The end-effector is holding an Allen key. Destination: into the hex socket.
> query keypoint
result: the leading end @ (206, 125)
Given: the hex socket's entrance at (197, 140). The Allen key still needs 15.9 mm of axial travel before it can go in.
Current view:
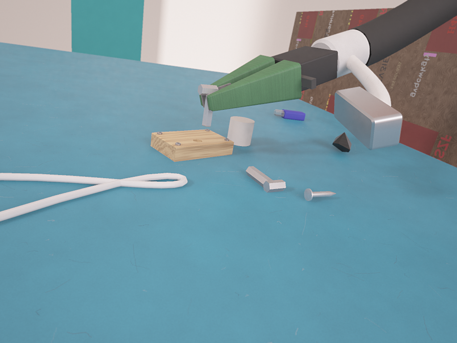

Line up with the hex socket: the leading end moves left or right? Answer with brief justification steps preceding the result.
Leading end at (206, 125), hex socket at (197, 140)
Gap along the axis ≈ 15.9 mm
Pushed straight in, it lands at (204, 141)
Its miss has a component of 6.6 px right
Scale that way ≈ 1.05 px/mm
Offset = 6.6 / 1.05 = 6.3 mm
=> Left

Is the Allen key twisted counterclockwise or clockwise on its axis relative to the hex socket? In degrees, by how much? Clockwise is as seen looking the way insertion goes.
Unclear from this view: probably between 30 degrees clockwise and 16 degrees counterclockwise. A closer look or another angle would help.

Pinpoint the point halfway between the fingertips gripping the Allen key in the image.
(204, 101)

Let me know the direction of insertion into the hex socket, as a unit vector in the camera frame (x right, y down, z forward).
[-0.16, 0.92, 0.36]

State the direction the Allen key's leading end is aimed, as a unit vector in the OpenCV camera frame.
[-0.16, 0.92, 0.37]
